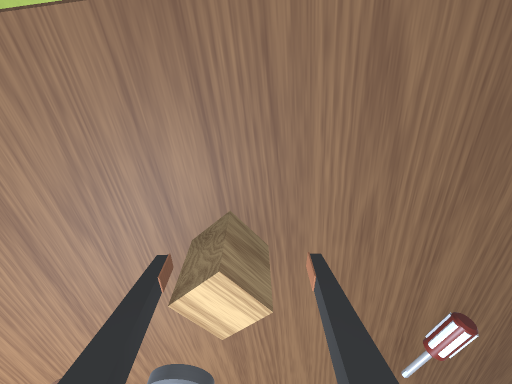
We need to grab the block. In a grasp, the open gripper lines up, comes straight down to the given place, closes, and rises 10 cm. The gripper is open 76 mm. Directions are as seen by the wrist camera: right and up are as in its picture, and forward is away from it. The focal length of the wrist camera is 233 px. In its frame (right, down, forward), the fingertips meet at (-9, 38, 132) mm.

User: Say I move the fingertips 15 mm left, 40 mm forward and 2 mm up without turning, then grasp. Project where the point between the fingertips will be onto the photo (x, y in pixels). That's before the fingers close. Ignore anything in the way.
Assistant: (222, 241)

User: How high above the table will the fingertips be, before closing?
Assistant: 30 mm

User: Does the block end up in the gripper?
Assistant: No.

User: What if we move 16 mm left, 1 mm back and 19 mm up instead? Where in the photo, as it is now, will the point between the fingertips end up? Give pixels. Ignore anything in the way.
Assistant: (210, 226)

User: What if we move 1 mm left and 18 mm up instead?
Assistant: (237, 228)

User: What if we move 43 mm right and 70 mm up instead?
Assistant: (316, 135)

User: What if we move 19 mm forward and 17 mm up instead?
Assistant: (241, 225)
